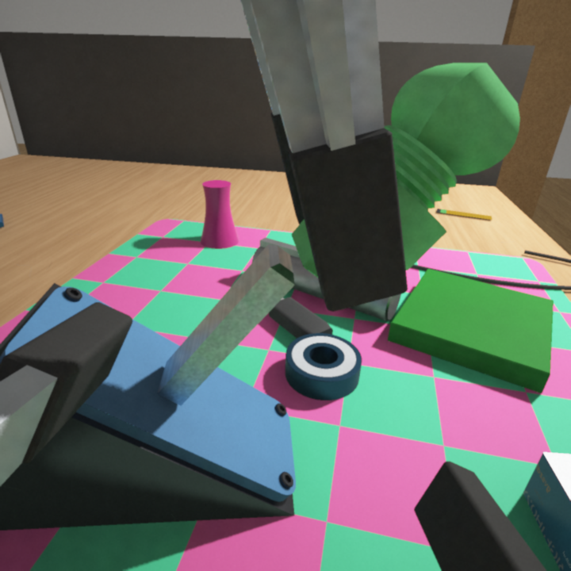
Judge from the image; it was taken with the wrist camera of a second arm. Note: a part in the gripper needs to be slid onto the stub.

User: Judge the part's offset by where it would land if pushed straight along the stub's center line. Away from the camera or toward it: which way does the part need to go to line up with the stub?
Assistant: away
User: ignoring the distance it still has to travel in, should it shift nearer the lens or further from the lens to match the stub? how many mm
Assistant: further from the lens, 8.0 mm
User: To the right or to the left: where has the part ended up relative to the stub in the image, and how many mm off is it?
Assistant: To the right, 7.7 mm
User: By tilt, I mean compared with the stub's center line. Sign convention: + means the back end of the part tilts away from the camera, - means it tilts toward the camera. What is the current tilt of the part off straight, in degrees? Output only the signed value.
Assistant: +2.4
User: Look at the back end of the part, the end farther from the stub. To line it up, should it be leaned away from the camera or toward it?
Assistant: Toward it
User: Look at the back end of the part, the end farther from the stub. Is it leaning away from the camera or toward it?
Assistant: Away
